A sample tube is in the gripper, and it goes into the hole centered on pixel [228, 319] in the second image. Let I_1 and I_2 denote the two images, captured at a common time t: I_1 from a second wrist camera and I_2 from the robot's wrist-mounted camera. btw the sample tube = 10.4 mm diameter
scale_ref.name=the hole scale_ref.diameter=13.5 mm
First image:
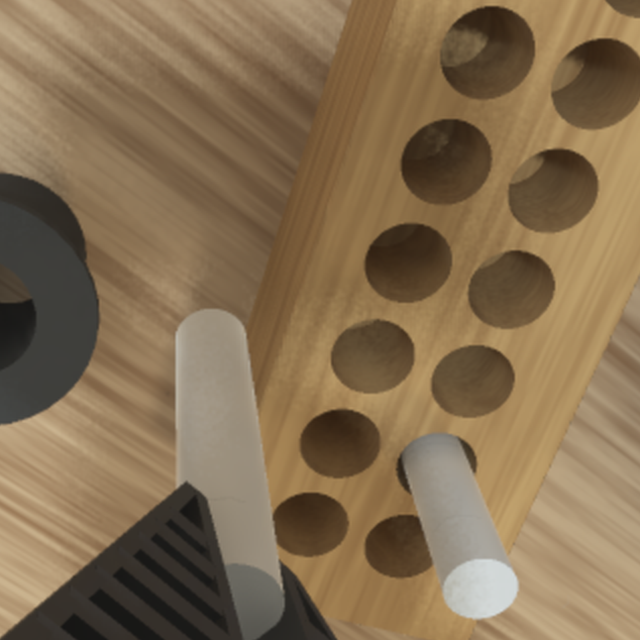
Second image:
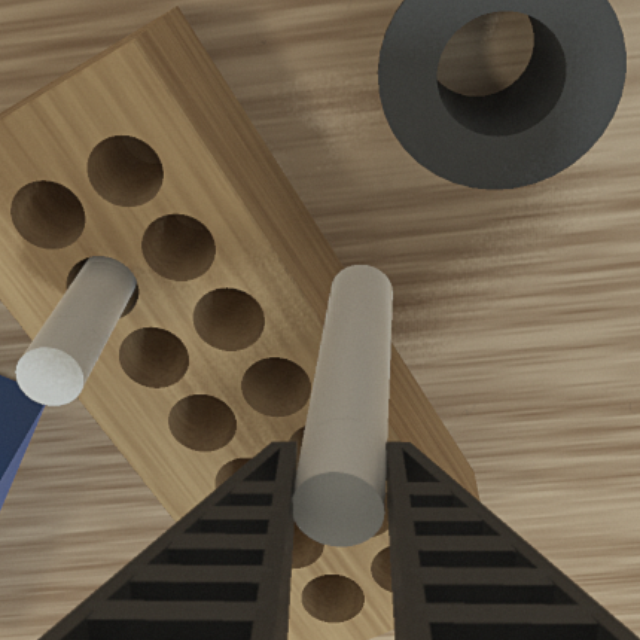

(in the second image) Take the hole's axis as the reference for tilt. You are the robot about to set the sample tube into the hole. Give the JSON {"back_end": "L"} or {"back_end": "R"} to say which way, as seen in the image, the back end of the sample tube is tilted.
{"back_end": "L"}

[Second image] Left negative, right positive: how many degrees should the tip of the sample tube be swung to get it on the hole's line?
-4°

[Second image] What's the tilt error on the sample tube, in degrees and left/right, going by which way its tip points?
4° right

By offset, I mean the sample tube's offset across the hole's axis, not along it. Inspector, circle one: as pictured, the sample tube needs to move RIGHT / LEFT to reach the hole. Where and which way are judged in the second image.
Left

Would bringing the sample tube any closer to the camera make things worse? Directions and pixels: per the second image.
Yes

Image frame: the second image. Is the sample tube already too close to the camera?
Yes

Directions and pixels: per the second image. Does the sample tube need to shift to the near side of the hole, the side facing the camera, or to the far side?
far
